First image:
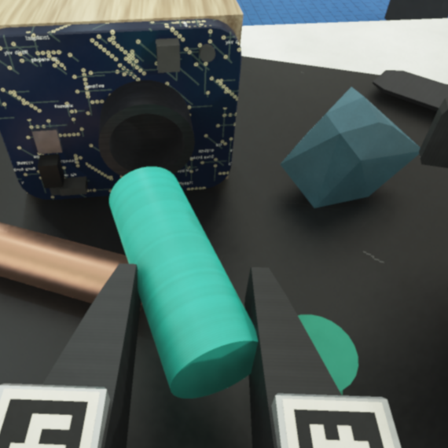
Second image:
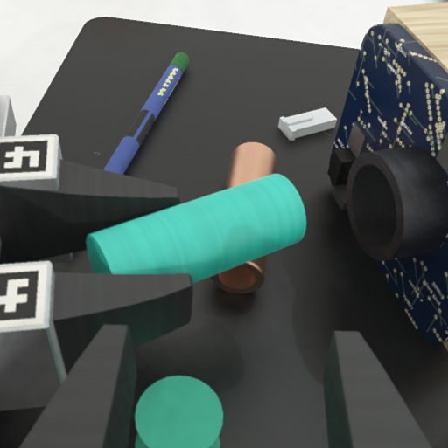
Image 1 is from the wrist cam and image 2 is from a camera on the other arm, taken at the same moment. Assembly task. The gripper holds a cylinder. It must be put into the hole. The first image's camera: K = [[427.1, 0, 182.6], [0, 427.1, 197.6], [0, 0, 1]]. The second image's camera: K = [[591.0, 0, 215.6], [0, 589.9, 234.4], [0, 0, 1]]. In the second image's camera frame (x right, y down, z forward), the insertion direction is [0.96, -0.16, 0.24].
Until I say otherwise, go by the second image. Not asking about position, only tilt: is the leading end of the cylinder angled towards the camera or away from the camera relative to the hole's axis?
Away
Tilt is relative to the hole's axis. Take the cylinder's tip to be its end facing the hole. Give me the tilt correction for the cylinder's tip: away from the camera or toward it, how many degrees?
Toward the camera, 10°
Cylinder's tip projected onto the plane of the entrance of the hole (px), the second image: [373, 194]
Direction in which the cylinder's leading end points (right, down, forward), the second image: [0.86, -0.31, 0.40]
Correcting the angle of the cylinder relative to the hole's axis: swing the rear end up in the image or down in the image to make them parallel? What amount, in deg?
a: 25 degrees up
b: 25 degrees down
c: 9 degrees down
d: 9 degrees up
d
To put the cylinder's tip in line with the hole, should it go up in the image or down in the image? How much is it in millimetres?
Down, 4 mm
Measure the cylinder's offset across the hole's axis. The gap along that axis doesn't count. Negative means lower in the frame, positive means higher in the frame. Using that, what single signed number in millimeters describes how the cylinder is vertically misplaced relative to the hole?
+4 mm
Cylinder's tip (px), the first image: [144, 195]
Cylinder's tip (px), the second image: [283, 208]
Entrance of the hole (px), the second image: [372, 207]
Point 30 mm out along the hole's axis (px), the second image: [276, 223]
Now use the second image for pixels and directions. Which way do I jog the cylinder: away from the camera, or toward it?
away
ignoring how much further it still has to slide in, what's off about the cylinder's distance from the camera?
it's too close
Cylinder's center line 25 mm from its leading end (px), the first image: [172, 261]
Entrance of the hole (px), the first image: [147, 145]
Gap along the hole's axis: 28 mm
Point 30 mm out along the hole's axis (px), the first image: [151, 209]
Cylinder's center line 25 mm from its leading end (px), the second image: [205, 236]
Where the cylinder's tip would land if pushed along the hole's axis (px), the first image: [141, 137]
